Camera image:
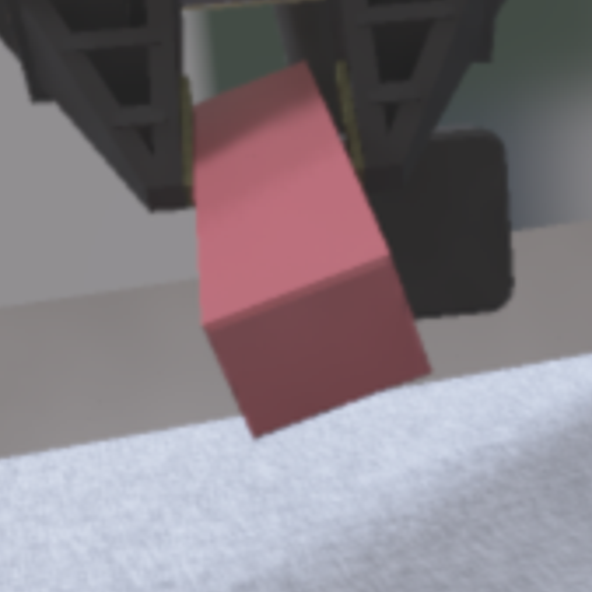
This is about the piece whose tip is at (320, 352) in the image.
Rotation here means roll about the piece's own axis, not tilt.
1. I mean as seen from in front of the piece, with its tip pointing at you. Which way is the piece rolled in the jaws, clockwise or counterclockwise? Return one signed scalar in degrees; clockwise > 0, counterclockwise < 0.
-16
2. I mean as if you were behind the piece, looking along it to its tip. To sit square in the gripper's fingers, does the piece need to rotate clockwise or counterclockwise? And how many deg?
counterclockwise, 16°
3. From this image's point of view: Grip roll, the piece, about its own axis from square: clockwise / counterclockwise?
counterclockwise
